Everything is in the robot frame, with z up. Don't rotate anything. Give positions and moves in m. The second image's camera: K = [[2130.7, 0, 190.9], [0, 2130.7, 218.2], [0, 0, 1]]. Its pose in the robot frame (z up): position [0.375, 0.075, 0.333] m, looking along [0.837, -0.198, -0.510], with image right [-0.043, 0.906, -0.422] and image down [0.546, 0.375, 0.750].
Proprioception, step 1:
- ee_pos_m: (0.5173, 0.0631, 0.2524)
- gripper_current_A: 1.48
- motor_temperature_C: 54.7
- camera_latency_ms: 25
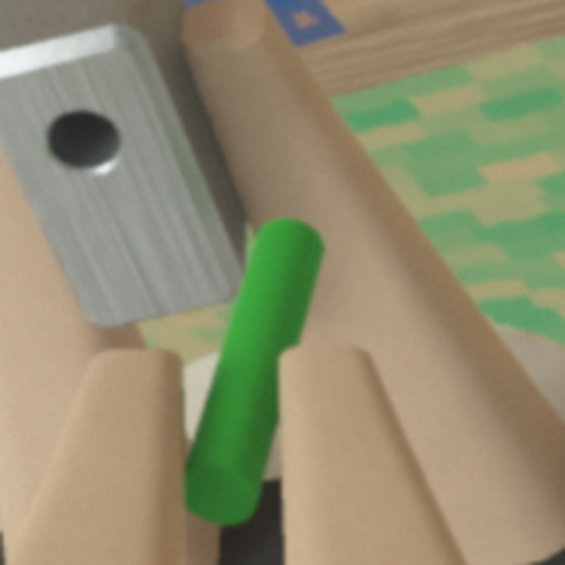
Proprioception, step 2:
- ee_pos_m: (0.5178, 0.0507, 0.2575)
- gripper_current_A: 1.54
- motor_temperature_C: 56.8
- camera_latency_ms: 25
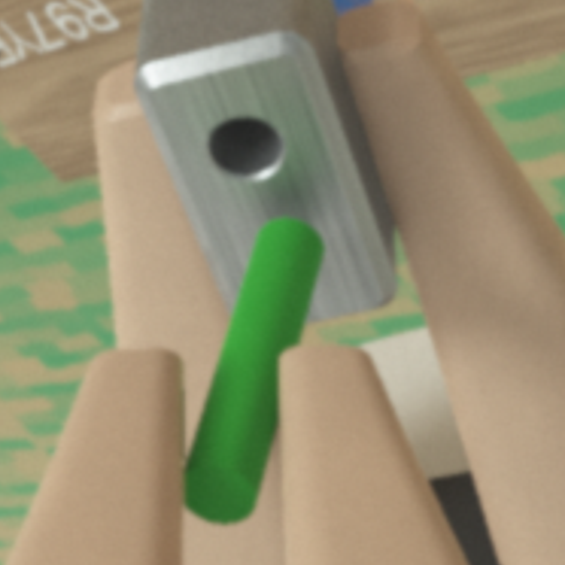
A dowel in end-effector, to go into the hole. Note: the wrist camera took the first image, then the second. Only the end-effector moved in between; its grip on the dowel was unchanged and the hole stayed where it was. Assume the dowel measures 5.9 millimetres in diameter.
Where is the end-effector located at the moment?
(0.5178, 0.0507, 0.2575)
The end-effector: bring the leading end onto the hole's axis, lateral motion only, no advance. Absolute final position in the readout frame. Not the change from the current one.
(0.5105, 0.0457, 0.2570)
